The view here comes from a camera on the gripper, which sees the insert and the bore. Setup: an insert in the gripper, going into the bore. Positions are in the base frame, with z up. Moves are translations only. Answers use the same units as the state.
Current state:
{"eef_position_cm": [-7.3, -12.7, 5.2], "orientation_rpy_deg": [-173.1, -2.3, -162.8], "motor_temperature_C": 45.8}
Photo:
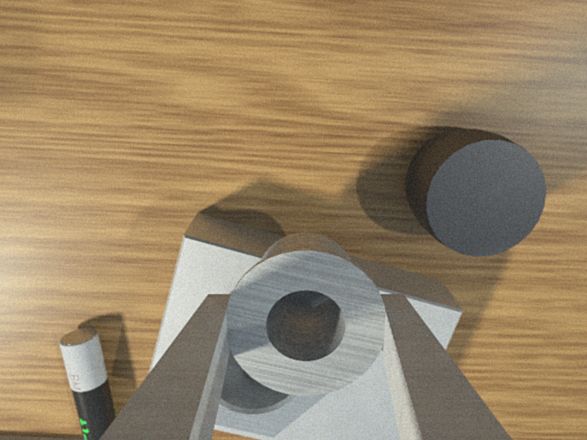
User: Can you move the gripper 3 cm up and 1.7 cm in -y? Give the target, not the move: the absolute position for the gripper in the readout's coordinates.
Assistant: [-7.3, -14.4, 8.2]
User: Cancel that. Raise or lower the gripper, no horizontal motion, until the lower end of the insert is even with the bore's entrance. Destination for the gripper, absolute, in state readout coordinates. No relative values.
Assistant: [-7.3, -12.7, 5.1]
